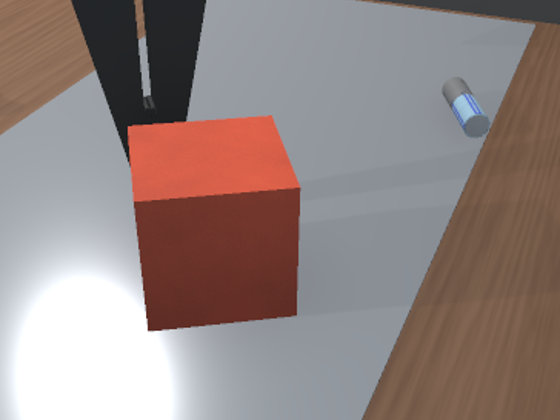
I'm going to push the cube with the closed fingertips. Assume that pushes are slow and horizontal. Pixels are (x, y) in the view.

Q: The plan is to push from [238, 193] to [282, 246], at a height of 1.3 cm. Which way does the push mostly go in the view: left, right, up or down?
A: down

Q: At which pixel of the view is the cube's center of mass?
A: [211, 220]

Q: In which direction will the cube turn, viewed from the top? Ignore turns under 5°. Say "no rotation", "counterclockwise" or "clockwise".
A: clockwise
